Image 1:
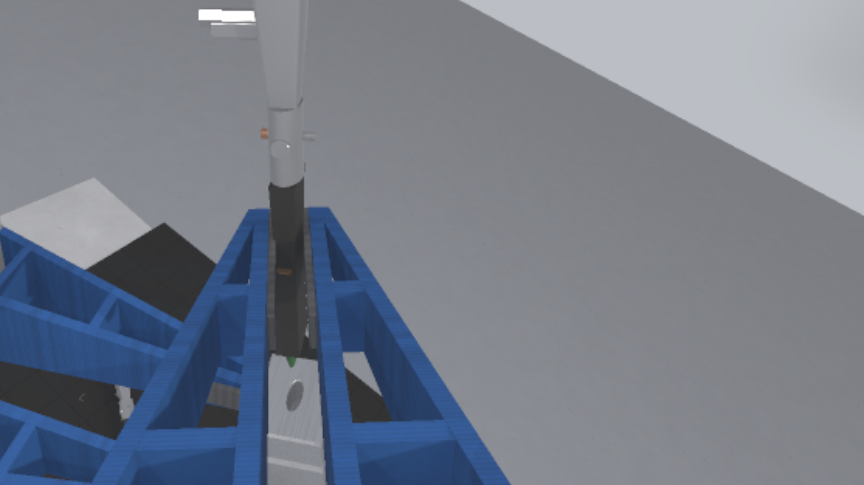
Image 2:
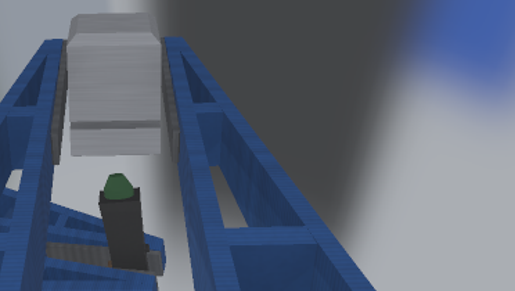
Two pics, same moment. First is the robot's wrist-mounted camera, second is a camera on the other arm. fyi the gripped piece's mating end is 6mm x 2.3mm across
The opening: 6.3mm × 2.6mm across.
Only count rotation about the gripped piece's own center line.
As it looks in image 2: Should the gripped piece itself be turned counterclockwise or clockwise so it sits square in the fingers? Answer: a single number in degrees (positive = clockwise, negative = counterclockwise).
+12
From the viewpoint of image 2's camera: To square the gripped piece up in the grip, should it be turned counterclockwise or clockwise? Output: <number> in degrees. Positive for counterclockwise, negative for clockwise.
-12
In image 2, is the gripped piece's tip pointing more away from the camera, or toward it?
toward
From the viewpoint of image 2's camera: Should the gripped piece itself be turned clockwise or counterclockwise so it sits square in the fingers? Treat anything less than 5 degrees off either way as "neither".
clockwise
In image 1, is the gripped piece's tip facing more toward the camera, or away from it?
away
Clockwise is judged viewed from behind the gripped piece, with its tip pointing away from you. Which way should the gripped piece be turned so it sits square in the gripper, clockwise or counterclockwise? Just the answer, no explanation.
counterclockwise
